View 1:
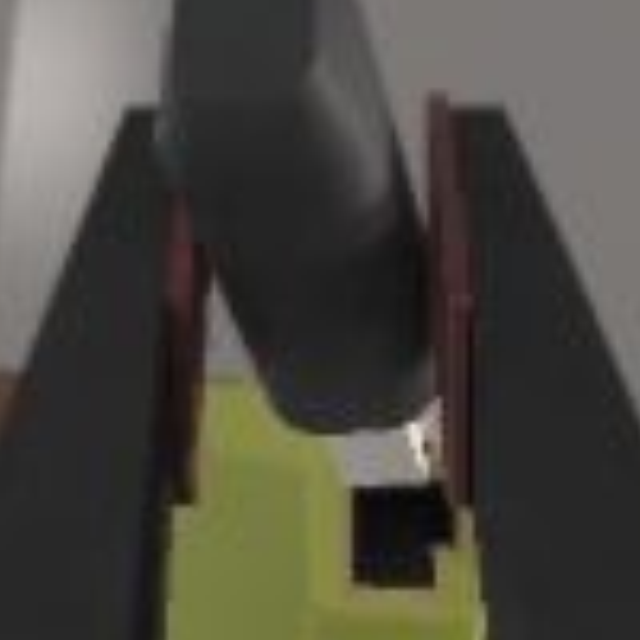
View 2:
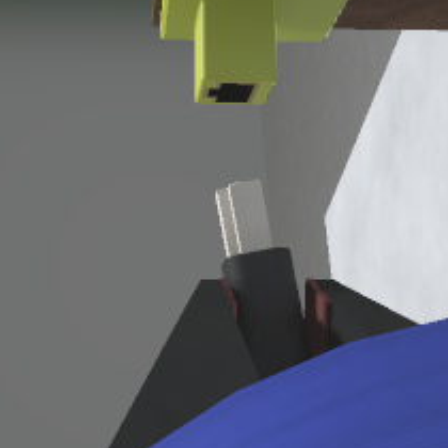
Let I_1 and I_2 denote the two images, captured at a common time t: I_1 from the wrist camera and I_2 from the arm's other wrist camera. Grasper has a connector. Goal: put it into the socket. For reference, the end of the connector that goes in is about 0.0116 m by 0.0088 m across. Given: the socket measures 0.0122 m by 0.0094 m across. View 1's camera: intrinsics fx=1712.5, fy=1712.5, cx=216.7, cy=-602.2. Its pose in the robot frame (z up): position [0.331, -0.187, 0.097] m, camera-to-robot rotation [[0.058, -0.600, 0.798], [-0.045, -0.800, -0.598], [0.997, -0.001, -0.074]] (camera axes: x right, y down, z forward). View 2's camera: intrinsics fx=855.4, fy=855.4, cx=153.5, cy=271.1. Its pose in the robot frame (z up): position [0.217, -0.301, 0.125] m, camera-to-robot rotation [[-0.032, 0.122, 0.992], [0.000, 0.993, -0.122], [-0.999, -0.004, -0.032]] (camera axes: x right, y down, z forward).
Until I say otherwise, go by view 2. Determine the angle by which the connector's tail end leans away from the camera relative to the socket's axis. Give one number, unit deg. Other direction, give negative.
1.3
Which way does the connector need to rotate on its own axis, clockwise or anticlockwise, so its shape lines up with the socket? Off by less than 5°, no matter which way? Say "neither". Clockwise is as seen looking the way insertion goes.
neither
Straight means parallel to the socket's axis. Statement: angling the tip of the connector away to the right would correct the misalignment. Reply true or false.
true
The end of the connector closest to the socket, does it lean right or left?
It leans left.
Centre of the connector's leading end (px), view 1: (382, 409)
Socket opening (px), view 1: (392, 511)
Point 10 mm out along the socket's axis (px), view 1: (394, 464)
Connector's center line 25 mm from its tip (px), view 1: (329, 261)
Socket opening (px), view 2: (234, 93)
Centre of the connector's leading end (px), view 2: (241, 187)
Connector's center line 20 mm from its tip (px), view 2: (258, 278)
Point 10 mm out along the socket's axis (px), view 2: (235, 137)
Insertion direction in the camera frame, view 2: [0.00, -0.99, 0.12]
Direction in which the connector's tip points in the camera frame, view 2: [-0.17, -0.98, 0.11]
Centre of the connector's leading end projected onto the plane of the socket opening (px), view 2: (240, 93)
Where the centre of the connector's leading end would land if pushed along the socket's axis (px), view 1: (379, 511)
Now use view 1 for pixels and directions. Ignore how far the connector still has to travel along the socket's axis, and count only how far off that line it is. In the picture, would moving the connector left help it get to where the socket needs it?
No
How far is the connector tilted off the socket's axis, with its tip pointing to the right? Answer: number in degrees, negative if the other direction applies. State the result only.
9.9
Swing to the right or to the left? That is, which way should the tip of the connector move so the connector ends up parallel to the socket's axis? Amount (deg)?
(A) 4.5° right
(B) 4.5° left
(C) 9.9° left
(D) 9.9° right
C
